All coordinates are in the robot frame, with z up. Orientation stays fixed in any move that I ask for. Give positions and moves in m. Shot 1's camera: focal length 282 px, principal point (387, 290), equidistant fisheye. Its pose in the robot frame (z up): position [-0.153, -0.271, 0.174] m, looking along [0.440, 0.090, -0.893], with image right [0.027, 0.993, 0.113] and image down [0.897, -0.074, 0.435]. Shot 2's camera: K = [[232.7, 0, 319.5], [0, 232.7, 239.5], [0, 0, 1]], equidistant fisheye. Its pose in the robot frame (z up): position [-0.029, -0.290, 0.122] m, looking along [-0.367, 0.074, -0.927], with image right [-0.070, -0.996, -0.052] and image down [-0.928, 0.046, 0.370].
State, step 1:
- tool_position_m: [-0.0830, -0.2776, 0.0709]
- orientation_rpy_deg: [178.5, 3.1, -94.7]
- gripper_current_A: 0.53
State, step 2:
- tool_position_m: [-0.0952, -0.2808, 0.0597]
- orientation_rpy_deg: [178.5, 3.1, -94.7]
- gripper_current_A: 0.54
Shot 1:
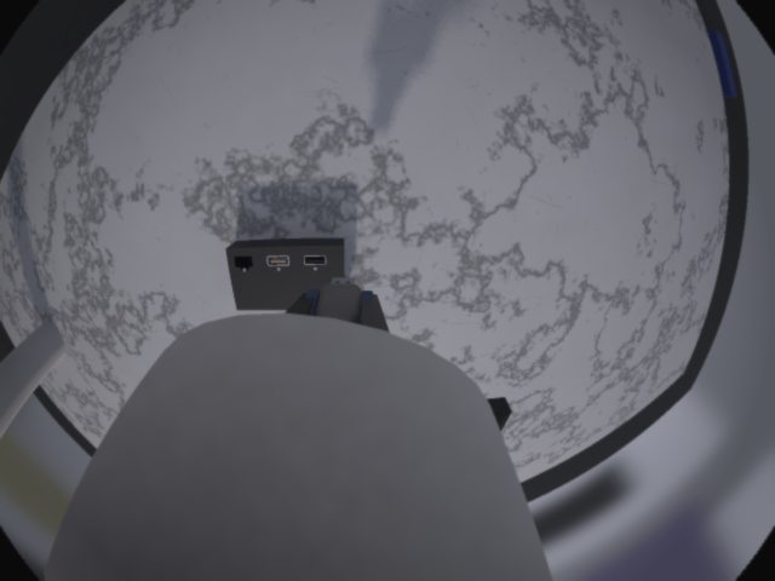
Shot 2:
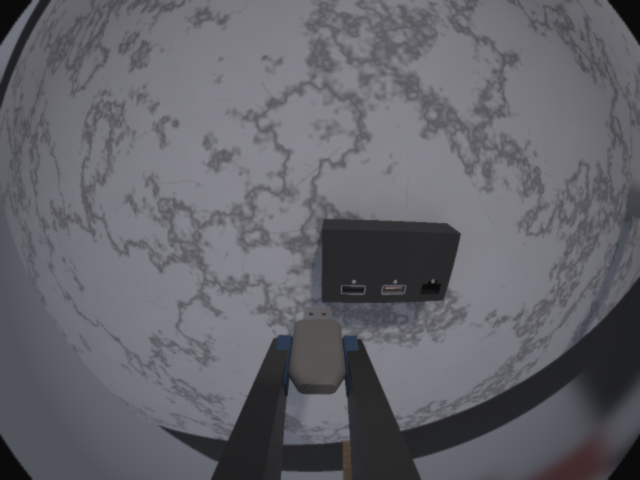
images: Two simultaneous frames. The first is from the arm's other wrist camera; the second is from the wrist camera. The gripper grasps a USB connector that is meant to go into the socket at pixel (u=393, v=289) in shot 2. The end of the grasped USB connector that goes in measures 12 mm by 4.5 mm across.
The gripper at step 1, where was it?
[-0.0830, -0.2776, 0.0709]
